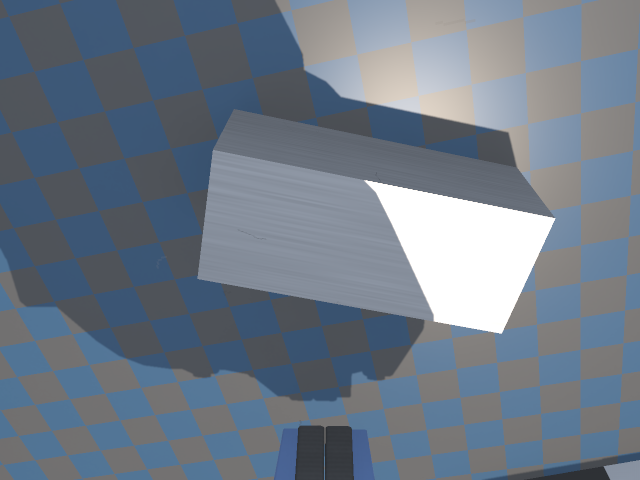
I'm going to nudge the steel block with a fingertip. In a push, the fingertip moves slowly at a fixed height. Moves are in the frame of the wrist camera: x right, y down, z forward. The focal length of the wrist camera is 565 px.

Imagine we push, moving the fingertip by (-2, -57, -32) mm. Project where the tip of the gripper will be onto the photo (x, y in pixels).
(314, 200)

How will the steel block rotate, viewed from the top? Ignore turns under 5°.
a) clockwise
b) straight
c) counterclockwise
a
